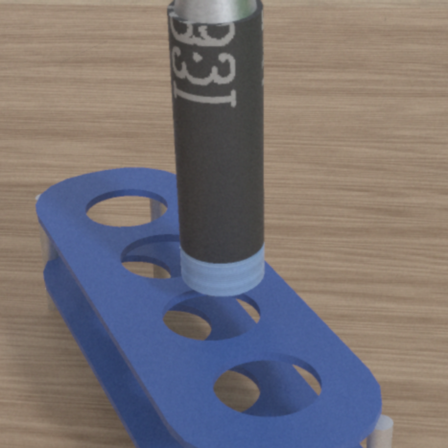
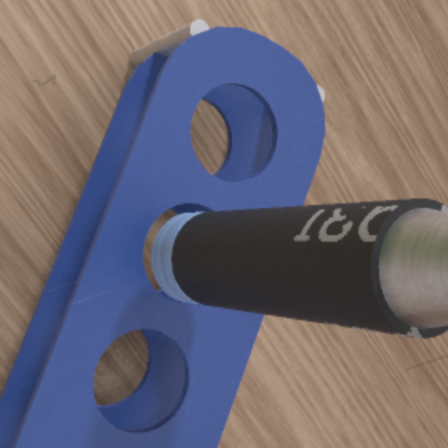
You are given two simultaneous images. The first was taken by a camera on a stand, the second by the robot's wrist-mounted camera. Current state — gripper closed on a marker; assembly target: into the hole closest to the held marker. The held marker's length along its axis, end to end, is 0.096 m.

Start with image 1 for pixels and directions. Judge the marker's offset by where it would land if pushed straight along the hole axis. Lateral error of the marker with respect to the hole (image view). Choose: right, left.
Right
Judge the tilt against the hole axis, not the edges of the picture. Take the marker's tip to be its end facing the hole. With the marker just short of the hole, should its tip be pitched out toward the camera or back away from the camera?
Out toward the camera
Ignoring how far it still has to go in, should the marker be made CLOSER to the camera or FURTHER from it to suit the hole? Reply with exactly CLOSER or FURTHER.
CLOSER
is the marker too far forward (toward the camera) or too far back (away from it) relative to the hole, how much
too far back, 3 mm
